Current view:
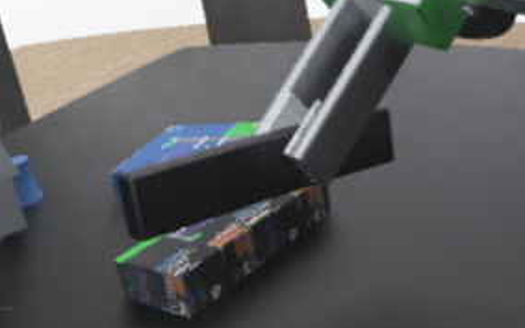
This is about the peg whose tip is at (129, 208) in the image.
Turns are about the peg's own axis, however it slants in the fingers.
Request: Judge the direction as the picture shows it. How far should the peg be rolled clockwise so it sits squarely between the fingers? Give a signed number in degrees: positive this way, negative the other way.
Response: 11
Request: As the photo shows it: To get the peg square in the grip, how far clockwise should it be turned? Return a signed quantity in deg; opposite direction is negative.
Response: 11
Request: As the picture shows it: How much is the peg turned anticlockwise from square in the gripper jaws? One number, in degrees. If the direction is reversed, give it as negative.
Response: 11
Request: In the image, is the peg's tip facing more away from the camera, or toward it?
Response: Toward
